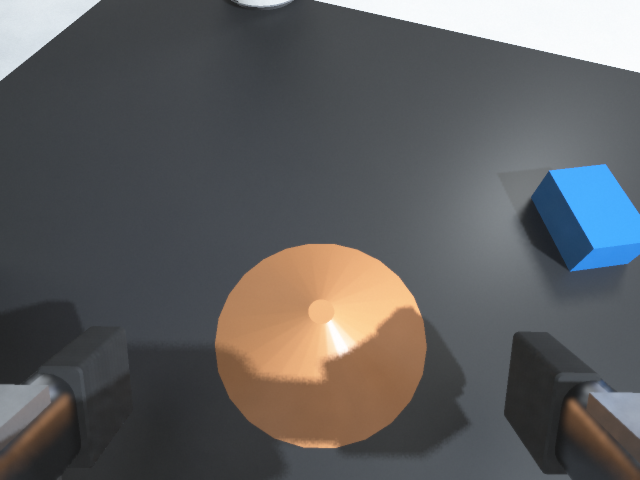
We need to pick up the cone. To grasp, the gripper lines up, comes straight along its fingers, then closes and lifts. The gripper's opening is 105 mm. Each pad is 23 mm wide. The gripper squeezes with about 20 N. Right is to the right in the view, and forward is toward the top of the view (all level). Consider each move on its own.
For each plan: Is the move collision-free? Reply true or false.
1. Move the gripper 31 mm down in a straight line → false
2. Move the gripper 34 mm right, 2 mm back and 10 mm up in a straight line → true
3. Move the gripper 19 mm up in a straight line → true
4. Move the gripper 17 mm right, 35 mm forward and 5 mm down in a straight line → true
